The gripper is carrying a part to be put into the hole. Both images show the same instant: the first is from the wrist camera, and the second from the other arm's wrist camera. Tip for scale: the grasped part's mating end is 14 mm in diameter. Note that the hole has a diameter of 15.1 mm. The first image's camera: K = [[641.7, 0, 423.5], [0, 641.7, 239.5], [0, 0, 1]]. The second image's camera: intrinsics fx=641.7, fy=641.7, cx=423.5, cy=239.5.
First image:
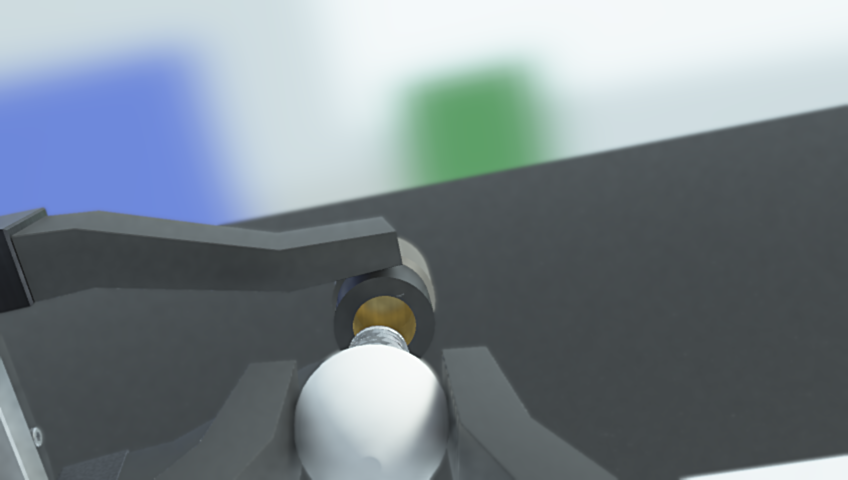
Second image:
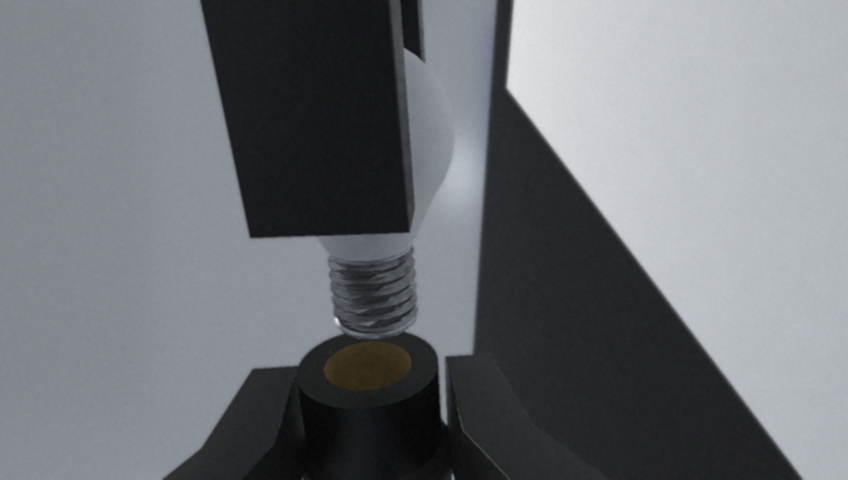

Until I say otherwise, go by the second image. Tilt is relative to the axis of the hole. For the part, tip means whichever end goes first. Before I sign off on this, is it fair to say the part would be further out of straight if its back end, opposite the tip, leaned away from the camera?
No

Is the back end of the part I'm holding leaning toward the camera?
Yes.

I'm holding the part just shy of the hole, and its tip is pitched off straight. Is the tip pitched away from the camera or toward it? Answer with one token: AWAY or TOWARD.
AWAY

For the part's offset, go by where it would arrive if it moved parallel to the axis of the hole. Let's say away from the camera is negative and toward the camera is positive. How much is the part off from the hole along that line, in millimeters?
+2.1 mm

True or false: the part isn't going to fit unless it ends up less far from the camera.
False

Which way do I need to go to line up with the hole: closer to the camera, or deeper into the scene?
Deeper into the scene.

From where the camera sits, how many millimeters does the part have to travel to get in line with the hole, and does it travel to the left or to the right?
2.2 mm, to the left

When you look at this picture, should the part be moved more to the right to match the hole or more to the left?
left
